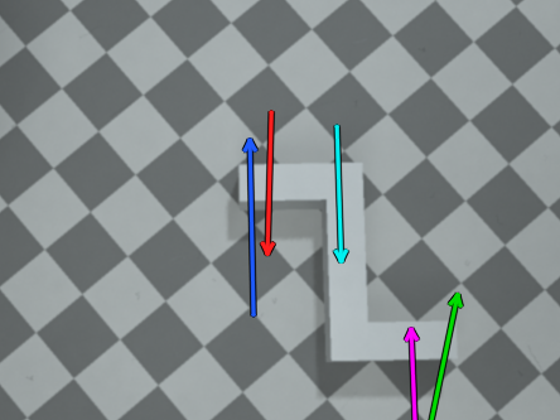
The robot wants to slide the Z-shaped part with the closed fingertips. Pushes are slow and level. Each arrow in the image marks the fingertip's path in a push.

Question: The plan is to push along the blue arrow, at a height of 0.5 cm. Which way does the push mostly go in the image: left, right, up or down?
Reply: up

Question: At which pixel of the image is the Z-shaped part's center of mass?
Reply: (343, 263)

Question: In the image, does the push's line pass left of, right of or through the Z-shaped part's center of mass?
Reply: Left of it

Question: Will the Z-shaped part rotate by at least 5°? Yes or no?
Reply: Yes
